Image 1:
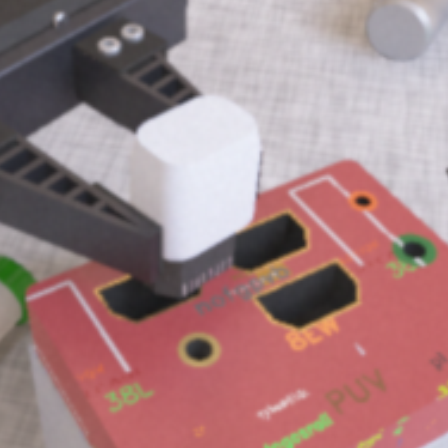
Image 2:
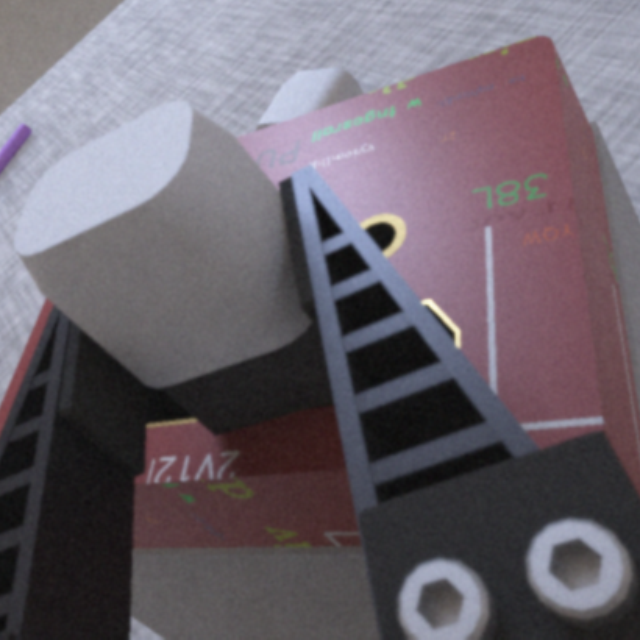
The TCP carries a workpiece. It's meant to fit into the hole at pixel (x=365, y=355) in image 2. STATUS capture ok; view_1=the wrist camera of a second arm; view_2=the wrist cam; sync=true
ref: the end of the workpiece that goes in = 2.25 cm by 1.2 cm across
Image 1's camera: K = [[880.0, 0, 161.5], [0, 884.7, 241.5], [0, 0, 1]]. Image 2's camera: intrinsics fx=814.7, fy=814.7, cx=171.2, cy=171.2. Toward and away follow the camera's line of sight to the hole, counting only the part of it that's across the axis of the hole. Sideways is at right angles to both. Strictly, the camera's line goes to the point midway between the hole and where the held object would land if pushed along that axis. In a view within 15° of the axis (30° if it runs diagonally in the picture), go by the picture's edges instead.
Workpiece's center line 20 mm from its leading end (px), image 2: (204, 284)
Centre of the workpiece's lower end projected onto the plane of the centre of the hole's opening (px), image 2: (292, 376)

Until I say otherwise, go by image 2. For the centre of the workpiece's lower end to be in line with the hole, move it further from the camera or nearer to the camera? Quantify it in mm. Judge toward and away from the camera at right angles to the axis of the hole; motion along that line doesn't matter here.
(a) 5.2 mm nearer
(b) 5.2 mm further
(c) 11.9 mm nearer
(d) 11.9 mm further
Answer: a

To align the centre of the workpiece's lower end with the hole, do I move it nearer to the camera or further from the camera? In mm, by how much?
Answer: 5.2 mm nearer
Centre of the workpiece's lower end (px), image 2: (290, 374)
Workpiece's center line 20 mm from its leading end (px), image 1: (193, 202)

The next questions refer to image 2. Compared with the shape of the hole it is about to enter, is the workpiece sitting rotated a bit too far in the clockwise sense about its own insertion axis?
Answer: No
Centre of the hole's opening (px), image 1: (154, 290)

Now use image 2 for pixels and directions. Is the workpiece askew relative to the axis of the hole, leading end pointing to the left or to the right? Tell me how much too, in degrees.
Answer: 1° right
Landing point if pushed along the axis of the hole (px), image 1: (189, 269)
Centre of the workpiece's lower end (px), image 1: (189, 267)
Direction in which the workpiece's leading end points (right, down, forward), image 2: [0.58, 0.65, 0.49]
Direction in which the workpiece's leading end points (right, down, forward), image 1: [-0.02, 0.72, 0.70]
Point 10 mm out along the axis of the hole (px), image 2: (327, 308)
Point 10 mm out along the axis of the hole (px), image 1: (154, 259)
